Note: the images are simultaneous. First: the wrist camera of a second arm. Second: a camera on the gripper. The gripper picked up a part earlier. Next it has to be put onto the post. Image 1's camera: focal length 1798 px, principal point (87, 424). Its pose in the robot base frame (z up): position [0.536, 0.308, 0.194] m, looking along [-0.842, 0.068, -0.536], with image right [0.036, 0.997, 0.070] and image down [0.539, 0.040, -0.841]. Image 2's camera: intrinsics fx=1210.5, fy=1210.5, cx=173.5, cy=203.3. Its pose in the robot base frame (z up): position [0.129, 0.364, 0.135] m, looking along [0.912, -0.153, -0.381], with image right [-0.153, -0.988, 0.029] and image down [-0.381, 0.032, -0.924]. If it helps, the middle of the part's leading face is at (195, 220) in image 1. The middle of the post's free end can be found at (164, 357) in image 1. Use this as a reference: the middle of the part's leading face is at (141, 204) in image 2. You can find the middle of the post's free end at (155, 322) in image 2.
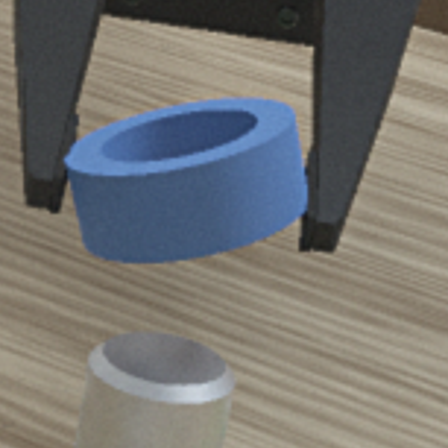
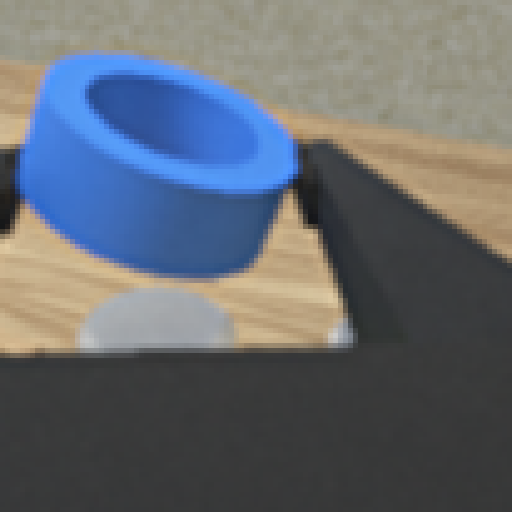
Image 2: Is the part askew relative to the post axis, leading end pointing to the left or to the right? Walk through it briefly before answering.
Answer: Leading end at (141, 204)
10 mm back along its center line: (164, 143)
If it were straight, that would be at (138, 139)
The difference has a component of 25.2 px to the right
At about 7.41 px/mm, that's 25.2 / 7.41 = 3.4 mm
Its tail end leans asin(3.4 / 10) = 20° that way, so its leading end points to the left
Final answer: Left

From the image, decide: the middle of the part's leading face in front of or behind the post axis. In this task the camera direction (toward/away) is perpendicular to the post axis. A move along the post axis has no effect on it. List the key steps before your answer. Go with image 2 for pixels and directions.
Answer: Image 2: leading end at (141, 204), post at (155, 322)
Image 1: leading end at (195, 220), post at (164, 357)
Let g be the gap along the axis, d the offset away from image 2's camera, and s the offset to the right in image 2
s ≈ -1.3 mm
In image 2 it looks 16.4 mm out along the axis: 0.83 g + 0.56 d = 16.4
In image 1 it looks 22.0 mm out along the axis: 0.91 g - 0.4 d - 0.02 s = 22.0
Solving: g = 22.4 mm, d = -3.9 mm
Final answer: In front

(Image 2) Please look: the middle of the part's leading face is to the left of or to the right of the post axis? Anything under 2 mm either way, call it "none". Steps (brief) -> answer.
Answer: Leading end at (141, 204), post at (155, 322)
Gap along the axis ≈ 22.3 mm
Pushed straight on, it lands at (147, 337)
Its miss has a component of 8.6 px to the left
Scale that way ≈ 6.71 px/mm
Offset = 8.6 / 6.71 = 1.3 mm
Final answer: none

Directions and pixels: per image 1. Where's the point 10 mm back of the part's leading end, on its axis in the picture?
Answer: (183, 160)

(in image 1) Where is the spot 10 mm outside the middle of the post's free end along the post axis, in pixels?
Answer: (174, 300)

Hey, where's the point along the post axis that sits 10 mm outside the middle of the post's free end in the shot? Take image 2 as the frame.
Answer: (153, 266)

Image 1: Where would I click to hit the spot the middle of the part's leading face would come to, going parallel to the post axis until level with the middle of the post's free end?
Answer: (172, 349)
